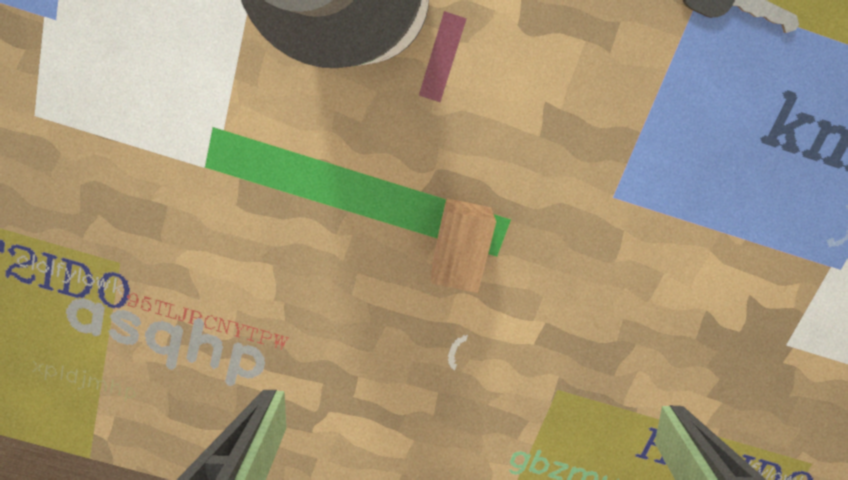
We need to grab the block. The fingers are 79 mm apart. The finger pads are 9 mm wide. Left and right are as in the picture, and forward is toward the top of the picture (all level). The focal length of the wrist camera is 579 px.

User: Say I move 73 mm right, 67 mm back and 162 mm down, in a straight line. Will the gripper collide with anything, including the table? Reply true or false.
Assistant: false
